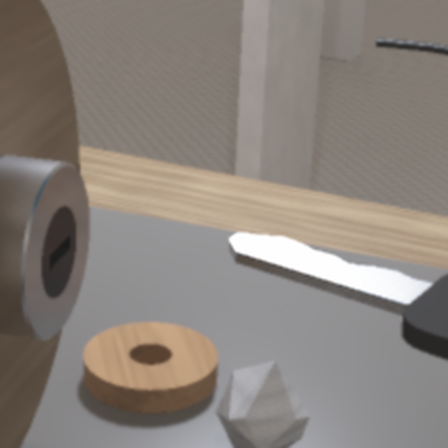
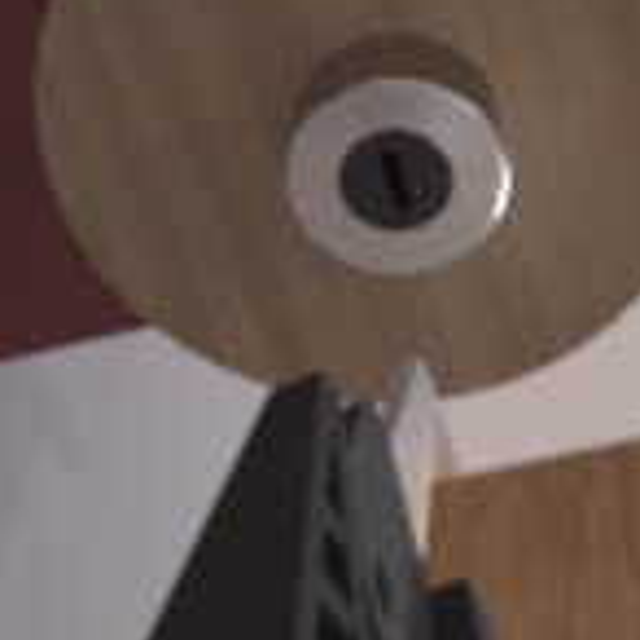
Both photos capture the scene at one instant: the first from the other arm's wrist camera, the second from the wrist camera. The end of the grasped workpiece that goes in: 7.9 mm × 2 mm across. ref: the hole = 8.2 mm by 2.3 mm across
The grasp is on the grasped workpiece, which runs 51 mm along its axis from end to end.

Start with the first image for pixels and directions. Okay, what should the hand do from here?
Tilt the grasped workpiece's back end 8.4° up in the image and 18.5° farther from the camera, pivoting on its tip. Move the grasped workpiece 5.1 mm down in the image and 10.0 mm closer to the camera. Then guide it straight in.

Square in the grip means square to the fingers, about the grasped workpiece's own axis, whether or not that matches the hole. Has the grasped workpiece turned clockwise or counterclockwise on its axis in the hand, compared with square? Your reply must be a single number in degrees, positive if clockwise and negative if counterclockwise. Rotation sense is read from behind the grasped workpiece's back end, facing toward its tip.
11.1
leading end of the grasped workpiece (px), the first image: (234, 242)
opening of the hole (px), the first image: (59, 252)
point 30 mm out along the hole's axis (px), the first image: (258, 281)
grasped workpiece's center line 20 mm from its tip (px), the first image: (352, 278)
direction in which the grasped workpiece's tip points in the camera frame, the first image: [-0.78, -0.28, 0.55]
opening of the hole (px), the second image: (395, 180)
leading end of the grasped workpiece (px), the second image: (423, 385)
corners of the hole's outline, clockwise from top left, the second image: (376, 153), (395, 149), (414, 207), (395, 211)
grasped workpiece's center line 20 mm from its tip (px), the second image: (402, 456)
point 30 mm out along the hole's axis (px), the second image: (389, 336)
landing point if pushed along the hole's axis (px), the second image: (423, 258)
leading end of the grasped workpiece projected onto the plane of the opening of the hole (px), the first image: (86, 222)
